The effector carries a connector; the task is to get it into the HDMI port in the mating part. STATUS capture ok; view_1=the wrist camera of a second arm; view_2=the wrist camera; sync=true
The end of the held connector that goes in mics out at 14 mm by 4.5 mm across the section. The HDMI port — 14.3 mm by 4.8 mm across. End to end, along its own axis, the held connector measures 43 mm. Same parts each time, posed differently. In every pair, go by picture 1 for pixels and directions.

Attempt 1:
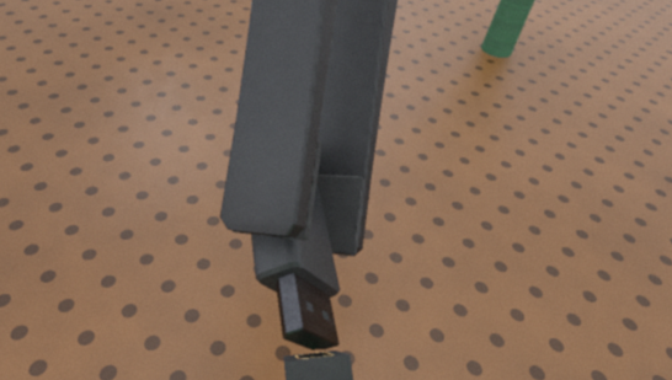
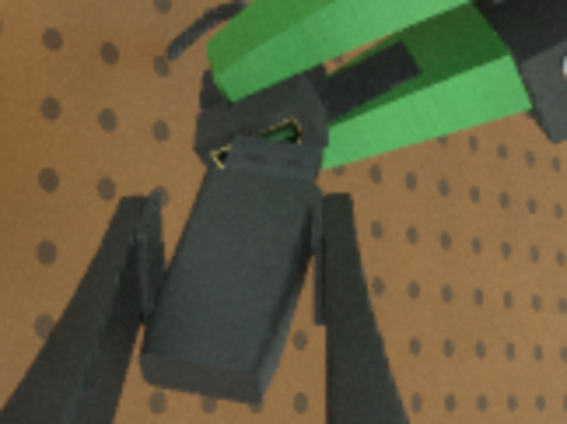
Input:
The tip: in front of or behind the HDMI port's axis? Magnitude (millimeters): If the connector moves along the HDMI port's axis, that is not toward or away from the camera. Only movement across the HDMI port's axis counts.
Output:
3.4 mm in front
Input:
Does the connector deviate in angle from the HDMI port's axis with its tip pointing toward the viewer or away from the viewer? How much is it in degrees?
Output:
16° toward
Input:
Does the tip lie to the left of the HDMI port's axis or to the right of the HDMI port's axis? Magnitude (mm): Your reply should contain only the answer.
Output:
0.2 mm left
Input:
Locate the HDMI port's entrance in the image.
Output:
(312, 355)
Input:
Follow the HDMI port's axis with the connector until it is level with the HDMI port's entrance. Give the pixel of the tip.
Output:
(311, 356)
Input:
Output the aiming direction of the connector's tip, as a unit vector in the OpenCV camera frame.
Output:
[0.15, 0.80, -0.58]

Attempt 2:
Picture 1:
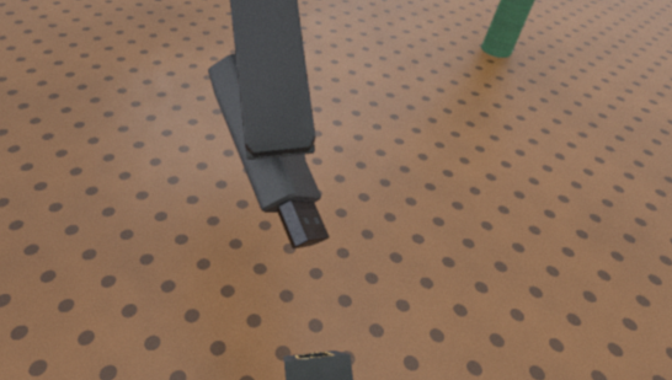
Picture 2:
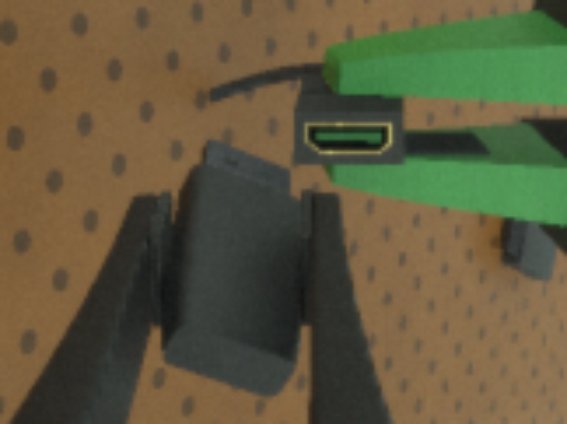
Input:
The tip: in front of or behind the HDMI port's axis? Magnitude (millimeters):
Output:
15.9 mm behind
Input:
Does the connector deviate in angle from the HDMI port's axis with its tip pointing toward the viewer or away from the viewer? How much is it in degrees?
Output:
5° away
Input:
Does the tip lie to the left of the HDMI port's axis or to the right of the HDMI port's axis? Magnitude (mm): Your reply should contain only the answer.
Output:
1.9 mm right
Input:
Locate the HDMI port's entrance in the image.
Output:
(312, 355)
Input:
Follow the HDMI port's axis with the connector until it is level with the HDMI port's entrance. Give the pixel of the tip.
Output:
(322, 350)
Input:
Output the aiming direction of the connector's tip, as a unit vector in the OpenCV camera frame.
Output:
[0.39, 0.89, -0.24]

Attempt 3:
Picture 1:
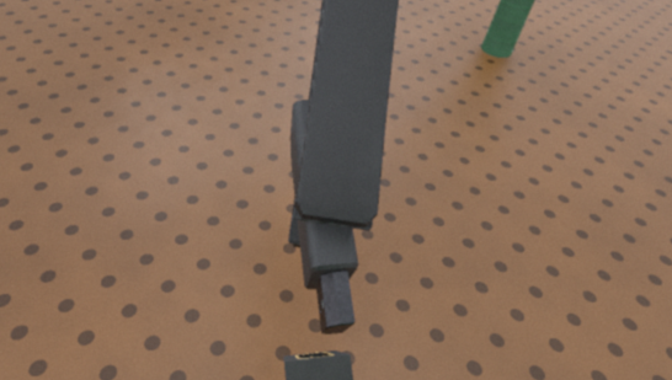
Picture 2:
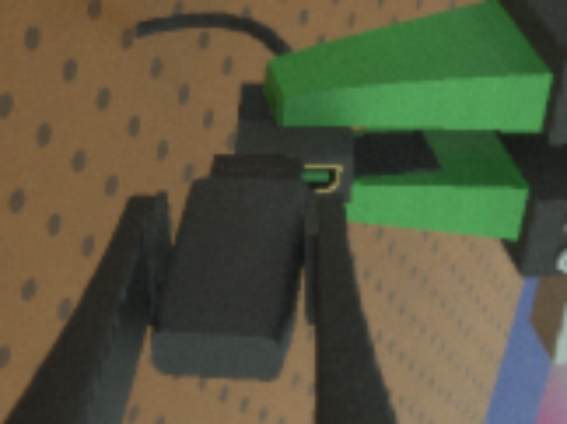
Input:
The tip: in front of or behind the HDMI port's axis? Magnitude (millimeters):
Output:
5.8 mm behind
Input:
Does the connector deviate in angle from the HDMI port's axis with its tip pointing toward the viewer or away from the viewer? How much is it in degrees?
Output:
6° toward
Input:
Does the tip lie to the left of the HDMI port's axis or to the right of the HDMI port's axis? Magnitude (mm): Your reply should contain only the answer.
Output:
4.5 mm right
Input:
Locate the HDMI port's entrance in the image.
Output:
(312, 355)
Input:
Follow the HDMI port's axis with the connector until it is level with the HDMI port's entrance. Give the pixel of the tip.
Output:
(339, 350)
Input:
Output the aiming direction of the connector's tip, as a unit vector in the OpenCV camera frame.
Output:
[0.10, 0.90, -0.42]

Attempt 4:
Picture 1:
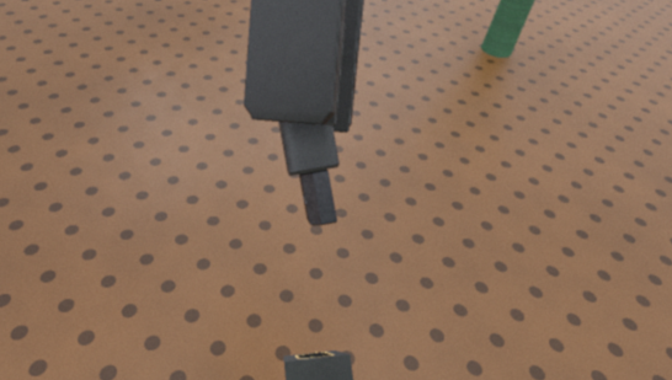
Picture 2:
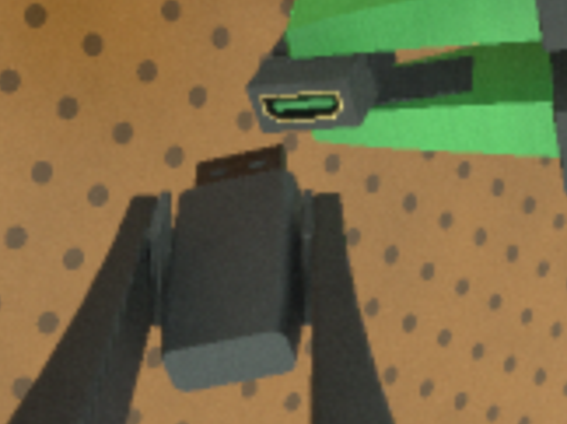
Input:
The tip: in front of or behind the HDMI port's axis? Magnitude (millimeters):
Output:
0.8 mm behind
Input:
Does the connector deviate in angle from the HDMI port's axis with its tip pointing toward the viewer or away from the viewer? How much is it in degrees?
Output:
19° away
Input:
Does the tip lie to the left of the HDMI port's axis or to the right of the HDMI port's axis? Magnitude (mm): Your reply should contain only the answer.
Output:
4.0 mm right
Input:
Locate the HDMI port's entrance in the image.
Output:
(312, 355)
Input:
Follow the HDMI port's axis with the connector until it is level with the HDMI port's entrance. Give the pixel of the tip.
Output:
(337, 352)
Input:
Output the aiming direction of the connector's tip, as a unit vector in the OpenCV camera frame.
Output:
[0.18, 0.98, 0.00]
